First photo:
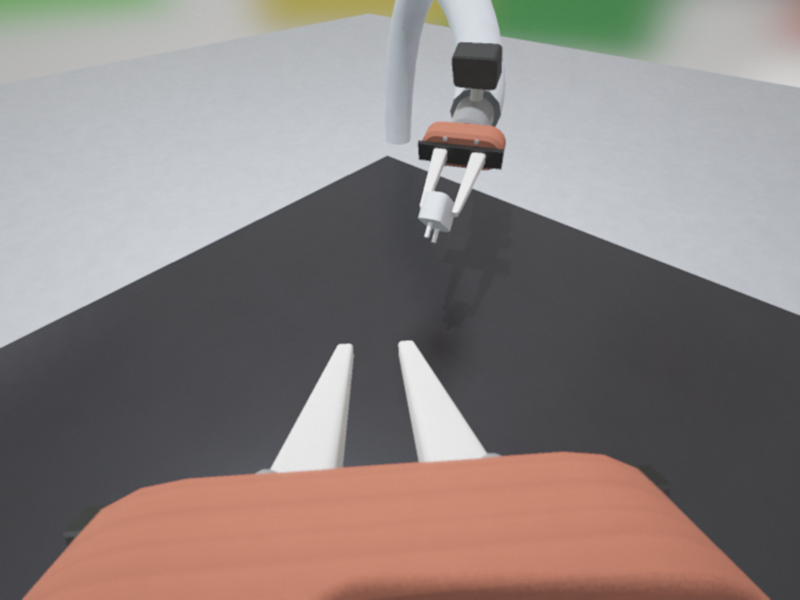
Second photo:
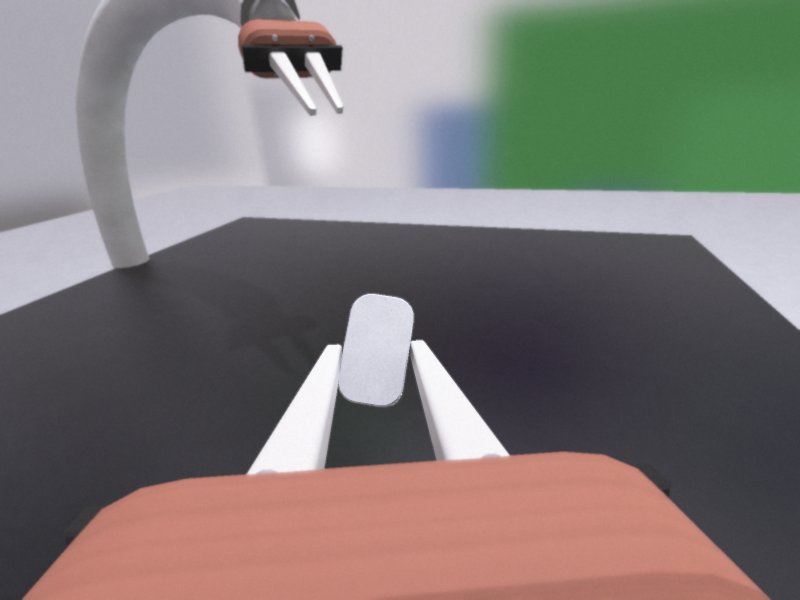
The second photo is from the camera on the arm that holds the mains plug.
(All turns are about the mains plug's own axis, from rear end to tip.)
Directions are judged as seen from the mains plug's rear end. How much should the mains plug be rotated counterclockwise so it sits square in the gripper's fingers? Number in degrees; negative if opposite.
12
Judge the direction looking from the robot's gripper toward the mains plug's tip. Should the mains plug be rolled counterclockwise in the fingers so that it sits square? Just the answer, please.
Yes
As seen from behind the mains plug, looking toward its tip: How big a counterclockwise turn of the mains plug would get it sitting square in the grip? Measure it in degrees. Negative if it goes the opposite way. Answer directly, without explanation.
12
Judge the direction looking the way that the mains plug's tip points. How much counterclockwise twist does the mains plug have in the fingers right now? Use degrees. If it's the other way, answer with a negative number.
-12
